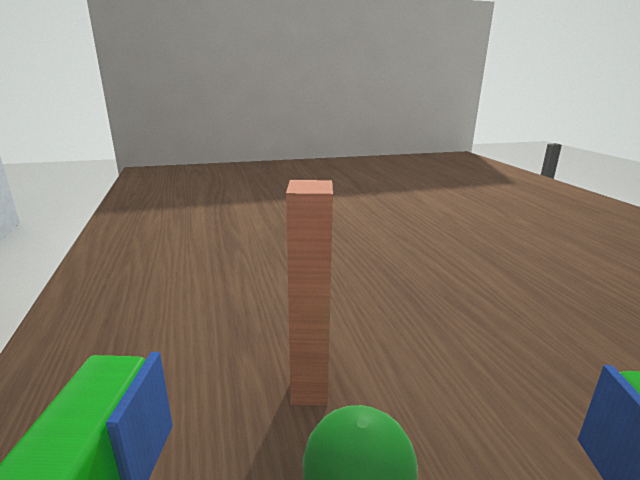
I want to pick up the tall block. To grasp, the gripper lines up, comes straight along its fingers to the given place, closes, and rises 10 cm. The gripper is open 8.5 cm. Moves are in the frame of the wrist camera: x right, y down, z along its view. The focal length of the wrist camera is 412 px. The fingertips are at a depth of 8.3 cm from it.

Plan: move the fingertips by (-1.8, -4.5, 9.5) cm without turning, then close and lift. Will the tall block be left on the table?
Yes
